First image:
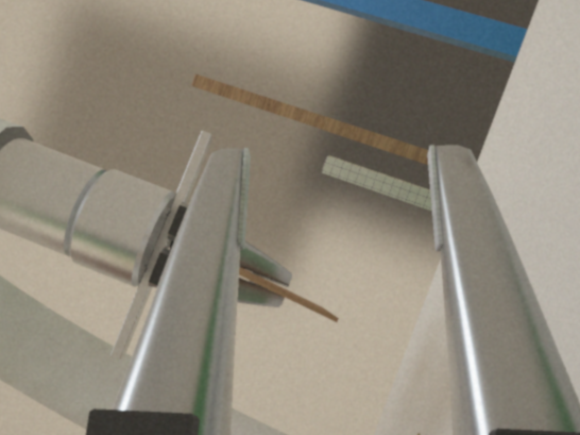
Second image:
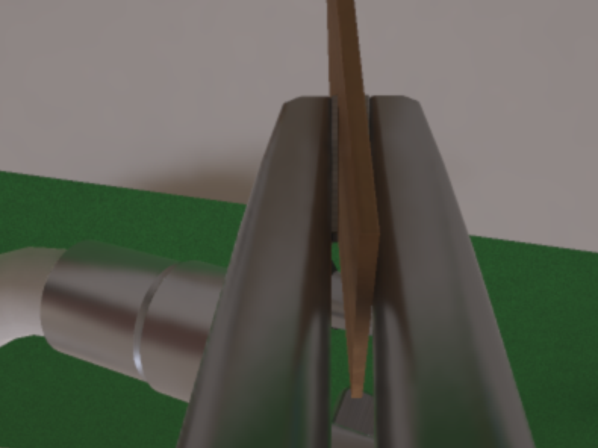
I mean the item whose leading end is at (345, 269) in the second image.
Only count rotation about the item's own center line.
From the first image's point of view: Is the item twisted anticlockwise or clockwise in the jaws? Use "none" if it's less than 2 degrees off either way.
Clockwise
